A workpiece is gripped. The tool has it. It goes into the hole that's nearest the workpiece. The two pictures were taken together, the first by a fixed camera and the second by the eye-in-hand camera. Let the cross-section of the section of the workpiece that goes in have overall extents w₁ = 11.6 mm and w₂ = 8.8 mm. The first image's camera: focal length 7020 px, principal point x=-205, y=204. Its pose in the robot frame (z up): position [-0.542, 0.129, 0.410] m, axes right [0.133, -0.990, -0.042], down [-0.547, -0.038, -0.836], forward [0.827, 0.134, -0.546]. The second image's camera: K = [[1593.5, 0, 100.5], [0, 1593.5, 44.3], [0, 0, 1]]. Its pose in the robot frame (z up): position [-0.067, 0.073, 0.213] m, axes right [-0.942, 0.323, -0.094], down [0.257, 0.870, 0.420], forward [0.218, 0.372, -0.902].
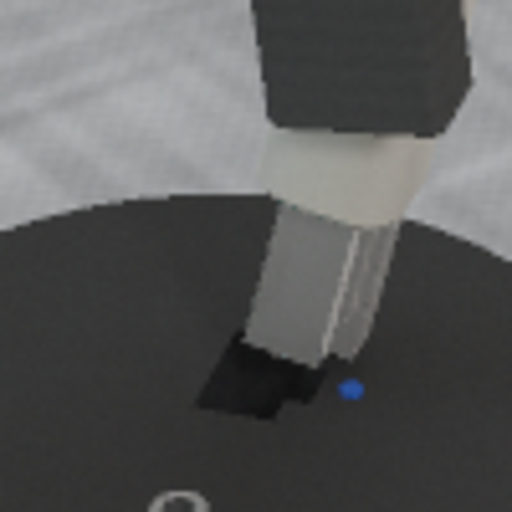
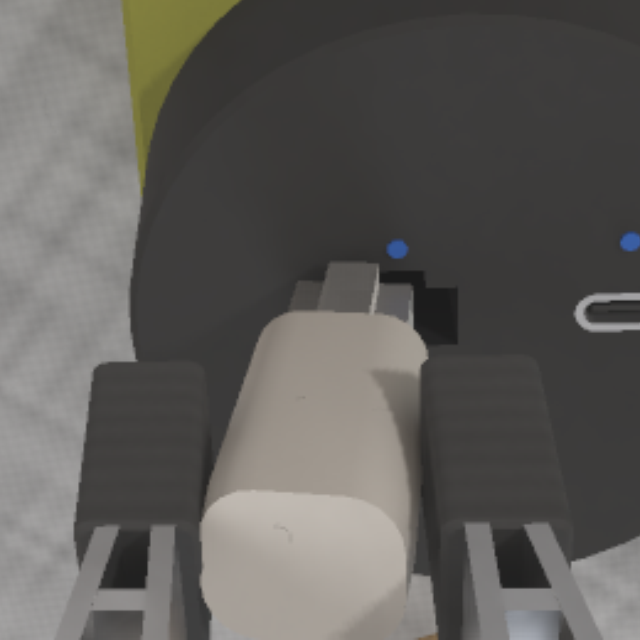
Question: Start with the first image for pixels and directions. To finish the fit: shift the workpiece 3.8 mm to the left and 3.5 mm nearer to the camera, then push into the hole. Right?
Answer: Not yet. Swing the workpiece's rear end 13.5° to the left and 3.2° nearer to the camera, pivoting on its tip. Then make that move, and push it straight in.
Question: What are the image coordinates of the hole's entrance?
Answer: x=254, y=375
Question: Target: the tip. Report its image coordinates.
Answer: x=299, y=328
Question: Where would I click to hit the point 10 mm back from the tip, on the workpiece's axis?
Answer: x=326, y=229
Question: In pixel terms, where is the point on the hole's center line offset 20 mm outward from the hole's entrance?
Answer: x=253, y=177
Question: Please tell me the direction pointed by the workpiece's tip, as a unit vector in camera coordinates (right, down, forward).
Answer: [-0.19, 0.84, 0.50]
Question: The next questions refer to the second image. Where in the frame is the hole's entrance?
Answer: x=398, y=317
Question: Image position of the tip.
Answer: x=355, y=311
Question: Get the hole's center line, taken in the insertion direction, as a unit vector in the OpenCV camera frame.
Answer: [0.09, -0.42, 0.90]
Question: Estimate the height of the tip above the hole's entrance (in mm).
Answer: 2.4 mm
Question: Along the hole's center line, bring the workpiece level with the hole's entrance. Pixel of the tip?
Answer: x=354, y=298
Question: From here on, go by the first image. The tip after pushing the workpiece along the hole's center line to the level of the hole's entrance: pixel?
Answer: x=299, y=351
